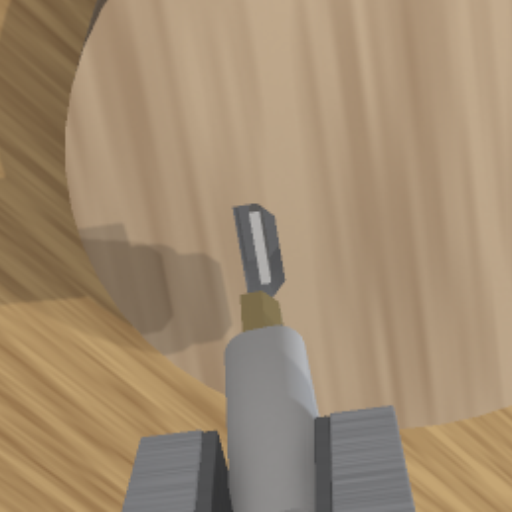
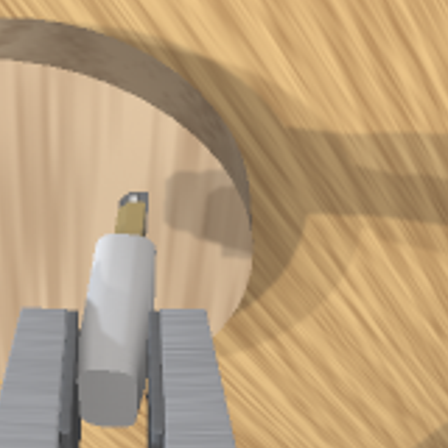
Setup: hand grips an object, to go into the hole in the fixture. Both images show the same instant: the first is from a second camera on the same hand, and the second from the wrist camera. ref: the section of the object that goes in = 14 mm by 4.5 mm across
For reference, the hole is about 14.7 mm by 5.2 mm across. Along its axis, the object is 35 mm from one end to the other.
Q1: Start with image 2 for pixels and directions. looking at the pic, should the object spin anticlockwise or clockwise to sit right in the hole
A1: clockwise
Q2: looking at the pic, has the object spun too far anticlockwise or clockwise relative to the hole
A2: anticlockwise
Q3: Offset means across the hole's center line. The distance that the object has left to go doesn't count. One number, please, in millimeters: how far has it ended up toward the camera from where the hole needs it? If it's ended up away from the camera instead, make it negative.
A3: +6.3 mm
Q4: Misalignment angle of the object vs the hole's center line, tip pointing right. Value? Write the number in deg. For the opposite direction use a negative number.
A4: 1
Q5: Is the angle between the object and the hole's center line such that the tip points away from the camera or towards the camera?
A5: towards
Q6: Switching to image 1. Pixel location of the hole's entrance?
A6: (260, 251)
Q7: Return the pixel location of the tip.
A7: (268, 337)
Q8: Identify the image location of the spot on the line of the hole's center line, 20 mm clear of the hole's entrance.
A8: (267, 355)
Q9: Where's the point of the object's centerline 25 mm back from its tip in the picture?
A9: (282, 491)
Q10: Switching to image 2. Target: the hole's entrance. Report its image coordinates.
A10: (132, 221)
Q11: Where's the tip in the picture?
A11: (131, 230)
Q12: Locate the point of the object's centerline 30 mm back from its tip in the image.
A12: (111, 372)
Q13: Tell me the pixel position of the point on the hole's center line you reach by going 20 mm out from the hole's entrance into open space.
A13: (123, 302)
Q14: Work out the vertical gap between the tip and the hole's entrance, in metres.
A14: 0.0090 m
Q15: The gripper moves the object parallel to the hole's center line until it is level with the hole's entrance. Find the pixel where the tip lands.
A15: (135, 196)
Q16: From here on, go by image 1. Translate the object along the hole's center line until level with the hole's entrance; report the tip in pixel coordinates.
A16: (264, 291)
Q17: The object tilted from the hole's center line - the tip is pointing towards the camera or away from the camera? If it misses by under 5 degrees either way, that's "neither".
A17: neither
